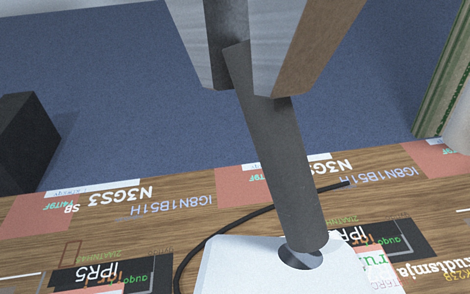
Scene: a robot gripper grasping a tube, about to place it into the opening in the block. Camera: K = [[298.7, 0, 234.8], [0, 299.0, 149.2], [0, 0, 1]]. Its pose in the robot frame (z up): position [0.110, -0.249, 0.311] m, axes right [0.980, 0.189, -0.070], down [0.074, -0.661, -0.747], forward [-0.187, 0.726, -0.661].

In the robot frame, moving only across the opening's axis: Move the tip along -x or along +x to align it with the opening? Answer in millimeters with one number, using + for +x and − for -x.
-1.7
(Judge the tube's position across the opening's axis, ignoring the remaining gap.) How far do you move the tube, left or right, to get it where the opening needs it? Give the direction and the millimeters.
1.5 mm left
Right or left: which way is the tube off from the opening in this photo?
It's off to the right.
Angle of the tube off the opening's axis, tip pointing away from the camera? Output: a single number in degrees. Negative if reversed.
7
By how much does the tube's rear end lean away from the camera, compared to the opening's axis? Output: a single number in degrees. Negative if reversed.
-7
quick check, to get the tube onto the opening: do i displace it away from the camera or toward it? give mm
toward the camera, 2.8 mm
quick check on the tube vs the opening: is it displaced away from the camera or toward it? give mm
away from the camera, 2.8 mm
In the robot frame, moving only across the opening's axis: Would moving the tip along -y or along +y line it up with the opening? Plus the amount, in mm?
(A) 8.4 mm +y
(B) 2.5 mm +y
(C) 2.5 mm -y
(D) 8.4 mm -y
C
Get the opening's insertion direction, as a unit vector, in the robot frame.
[0.00, -0.40, -0.92]
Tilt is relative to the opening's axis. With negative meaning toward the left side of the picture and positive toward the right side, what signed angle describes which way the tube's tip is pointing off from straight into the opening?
+18°
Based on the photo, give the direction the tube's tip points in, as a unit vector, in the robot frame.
[0.32, -0.29, -0.90]
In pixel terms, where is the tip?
(307, 238)
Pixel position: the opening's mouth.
(300, 254)
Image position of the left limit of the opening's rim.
(278, 250)
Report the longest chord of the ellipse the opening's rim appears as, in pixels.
46
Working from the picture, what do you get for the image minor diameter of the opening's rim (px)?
28
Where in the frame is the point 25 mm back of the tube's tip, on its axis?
(281, 154)
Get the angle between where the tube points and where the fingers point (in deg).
19
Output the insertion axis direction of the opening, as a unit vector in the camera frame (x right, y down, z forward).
[-0.01, 0.95, 0.31]
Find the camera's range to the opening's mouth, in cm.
8.4 cm
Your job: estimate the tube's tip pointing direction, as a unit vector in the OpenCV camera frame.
[0.32, 0.89, 0.32]
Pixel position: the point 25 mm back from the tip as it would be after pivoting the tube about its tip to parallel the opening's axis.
(317, 147)
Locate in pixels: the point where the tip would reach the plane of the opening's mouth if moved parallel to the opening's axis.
(306, 249)
